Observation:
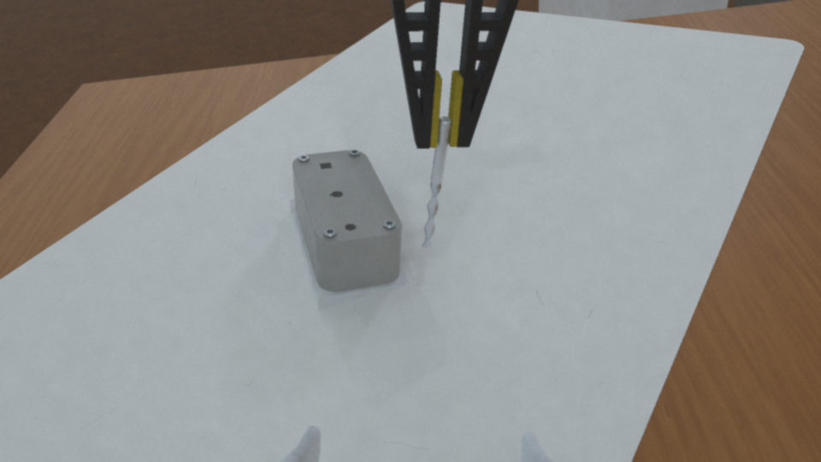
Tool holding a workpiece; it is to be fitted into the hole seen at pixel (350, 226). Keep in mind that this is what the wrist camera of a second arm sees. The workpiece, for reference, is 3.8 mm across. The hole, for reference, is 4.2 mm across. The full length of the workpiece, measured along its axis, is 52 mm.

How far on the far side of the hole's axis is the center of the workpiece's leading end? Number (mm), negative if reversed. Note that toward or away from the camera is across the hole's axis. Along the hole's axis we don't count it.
-20.6

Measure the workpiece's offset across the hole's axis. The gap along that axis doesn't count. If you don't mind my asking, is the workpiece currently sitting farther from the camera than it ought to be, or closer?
closer

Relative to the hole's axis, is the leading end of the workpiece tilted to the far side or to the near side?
far side

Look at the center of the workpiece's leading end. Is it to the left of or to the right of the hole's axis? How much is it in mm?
right, 28.0 mm

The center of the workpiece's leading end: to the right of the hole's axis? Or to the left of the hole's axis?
right

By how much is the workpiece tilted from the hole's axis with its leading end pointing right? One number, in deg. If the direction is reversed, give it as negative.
-2

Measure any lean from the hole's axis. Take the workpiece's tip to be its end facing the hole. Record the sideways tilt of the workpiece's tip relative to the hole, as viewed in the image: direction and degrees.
Left, 2°

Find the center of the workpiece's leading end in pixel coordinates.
(426, 245)

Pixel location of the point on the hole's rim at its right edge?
(356, 226)

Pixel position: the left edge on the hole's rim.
(344, 226)

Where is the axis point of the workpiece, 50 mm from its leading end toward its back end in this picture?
(444, 125)

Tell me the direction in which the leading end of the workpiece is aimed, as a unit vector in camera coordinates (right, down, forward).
[-0.09, 0.73, 0.68]

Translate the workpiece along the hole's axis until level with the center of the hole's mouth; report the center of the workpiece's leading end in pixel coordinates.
(425, 262)

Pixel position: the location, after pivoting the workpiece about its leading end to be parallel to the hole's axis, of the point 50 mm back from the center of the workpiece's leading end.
(436, 114)

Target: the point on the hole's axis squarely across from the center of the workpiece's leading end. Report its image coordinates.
(350, 210)

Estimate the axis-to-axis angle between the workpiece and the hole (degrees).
8°
